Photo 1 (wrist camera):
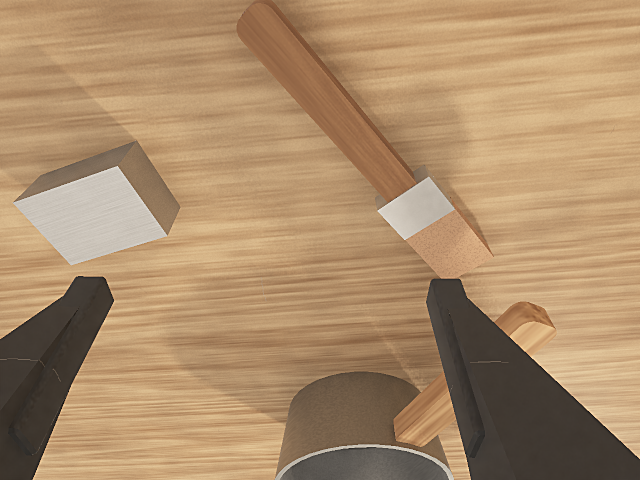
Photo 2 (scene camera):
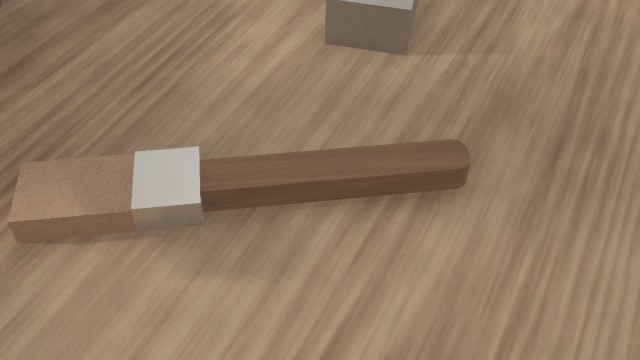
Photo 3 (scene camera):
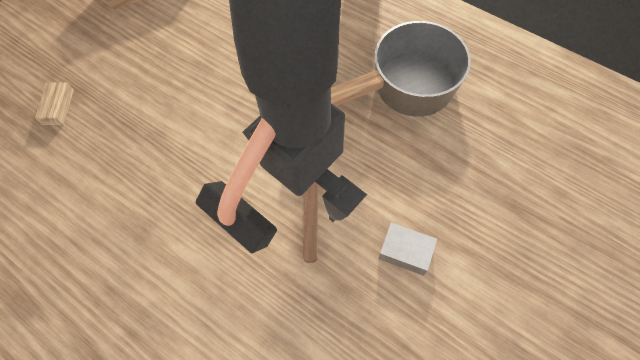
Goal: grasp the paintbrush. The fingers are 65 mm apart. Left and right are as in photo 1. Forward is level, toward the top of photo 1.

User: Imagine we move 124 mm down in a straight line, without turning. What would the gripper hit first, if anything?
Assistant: Nothing
